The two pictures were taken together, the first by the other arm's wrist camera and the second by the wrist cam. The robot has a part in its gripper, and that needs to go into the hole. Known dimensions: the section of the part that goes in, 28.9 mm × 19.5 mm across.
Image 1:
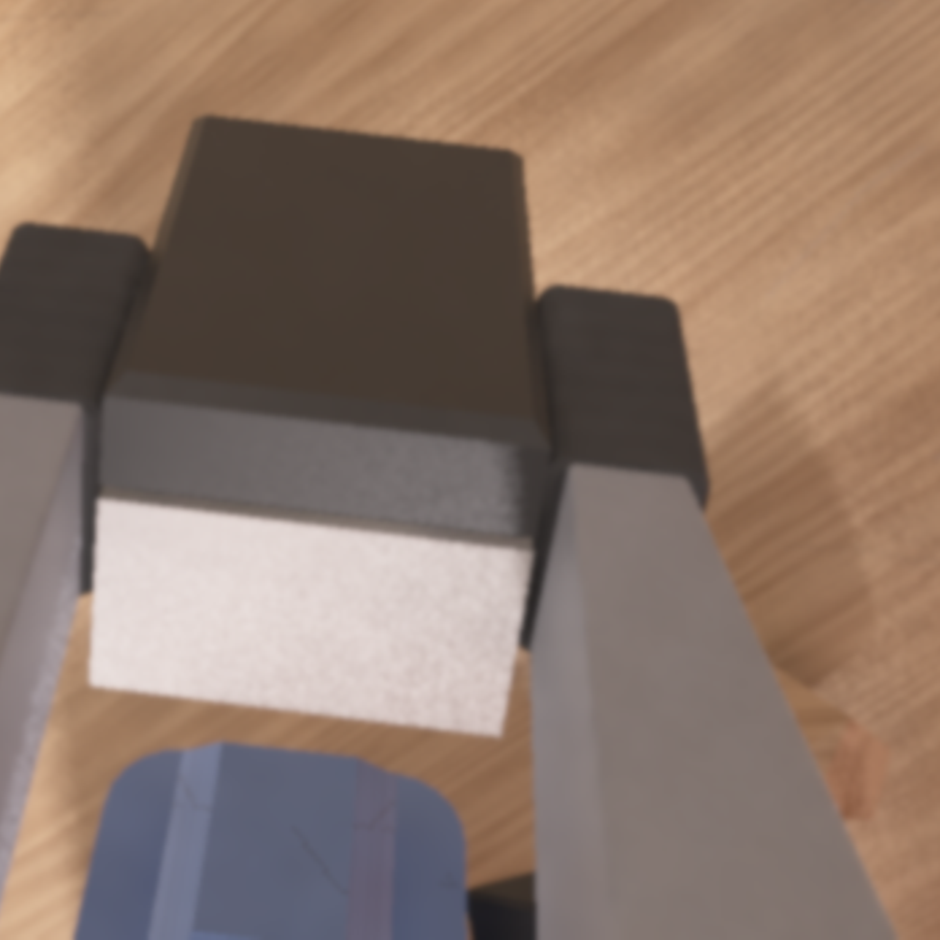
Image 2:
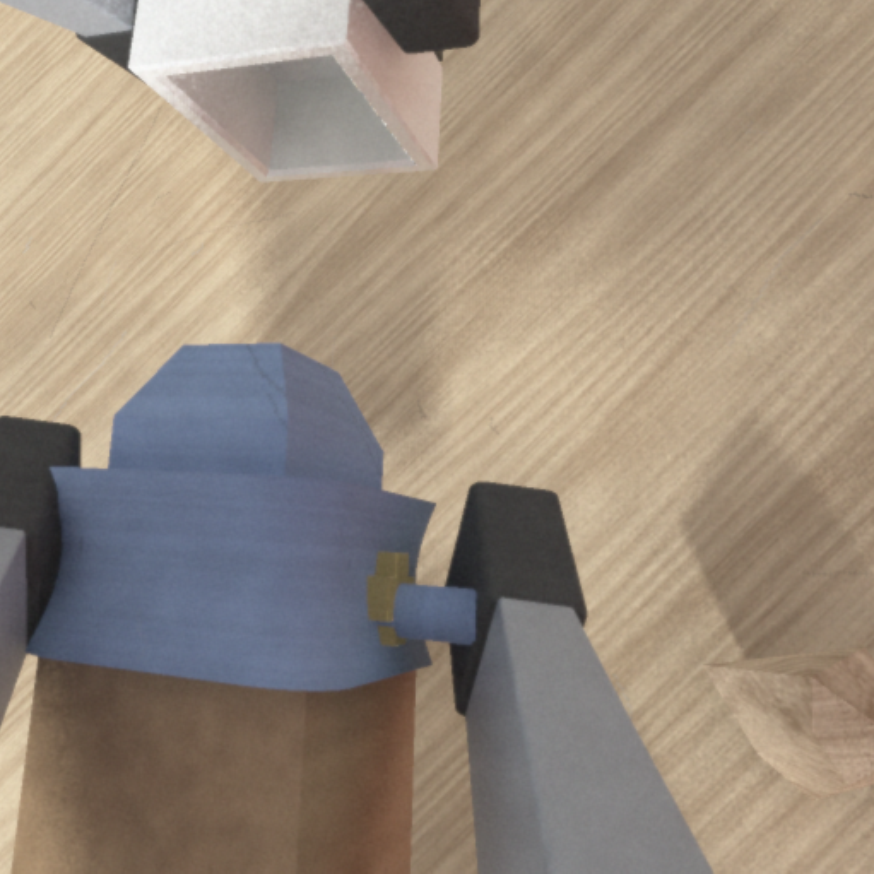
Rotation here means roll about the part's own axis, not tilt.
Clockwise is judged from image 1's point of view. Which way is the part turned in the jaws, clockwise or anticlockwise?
clockwise
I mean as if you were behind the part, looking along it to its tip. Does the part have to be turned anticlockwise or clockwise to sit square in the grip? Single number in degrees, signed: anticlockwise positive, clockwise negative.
-25
